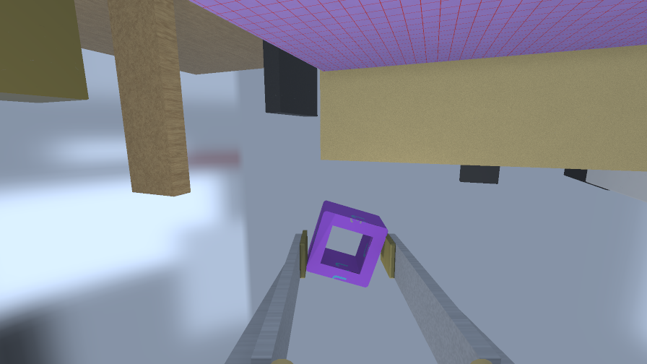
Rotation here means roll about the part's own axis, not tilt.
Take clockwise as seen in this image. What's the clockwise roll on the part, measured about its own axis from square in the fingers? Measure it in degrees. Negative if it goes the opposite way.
17
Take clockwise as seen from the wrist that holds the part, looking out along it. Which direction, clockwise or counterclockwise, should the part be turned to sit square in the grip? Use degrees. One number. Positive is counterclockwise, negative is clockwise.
17
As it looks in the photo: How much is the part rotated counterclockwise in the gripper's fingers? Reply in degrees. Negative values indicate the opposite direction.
-17
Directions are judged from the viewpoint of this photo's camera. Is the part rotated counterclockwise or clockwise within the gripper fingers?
Clockwise
